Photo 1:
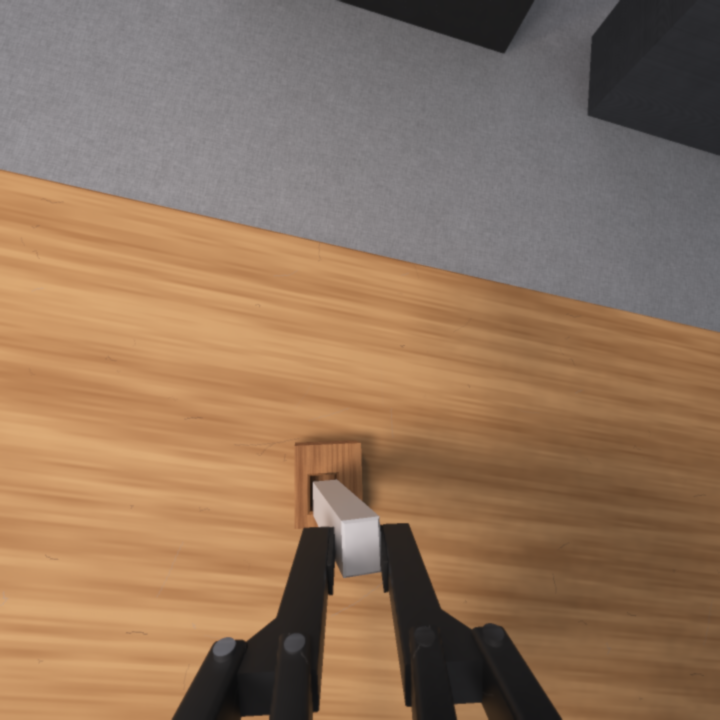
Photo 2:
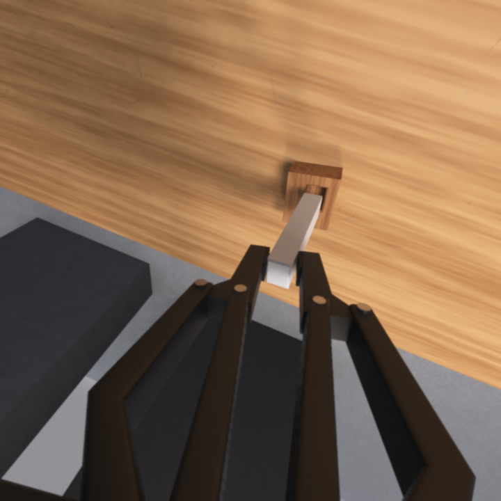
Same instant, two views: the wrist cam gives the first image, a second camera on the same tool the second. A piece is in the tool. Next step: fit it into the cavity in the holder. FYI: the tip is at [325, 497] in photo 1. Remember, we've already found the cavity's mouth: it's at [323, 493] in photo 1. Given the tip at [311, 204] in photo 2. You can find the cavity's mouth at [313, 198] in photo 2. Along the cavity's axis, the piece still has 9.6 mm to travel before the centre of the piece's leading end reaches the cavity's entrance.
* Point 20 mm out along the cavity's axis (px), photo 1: [326, 501]
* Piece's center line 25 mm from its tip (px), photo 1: [333, 508]
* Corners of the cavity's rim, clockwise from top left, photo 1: [309, 476], [336, 474], [337, 510], [310, 512]
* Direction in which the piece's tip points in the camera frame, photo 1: [-0.25, 0.16, 0.96]
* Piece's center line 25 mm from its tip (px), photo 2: [303, 222]
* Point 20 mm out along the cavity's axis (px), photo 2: [310, 211]
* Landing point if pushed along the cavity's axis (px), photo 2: [313, 198]
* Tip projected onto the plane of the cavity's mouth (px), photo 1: [324, 493]
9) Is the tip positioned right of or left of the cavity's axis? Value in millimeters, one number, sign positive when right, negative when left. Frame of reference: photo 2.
0
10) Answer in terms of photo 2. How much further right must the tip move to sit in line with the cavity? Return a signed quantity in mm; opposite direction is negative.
0
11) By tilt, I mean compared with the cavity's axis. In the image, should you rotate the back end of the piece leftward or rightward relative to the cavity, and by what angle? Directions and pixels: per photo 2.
Rightward, 5°
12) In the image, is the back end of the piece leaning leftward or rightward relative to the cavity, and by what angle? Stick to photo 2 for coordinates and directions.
Leftward, 5°
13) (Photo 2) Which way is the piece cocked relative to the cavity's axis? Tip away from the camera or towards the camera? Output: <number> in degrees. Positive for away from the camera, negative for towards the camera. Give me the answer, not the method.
-1
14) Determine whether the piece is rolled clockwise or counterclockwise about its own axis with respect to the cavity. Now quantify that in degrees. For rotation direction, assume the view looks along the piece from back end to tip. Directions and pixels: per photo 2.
1 degree counterclockwise
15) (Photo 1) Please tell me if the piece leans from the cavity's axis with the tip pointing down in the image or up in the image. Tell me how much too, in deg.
1 degree down
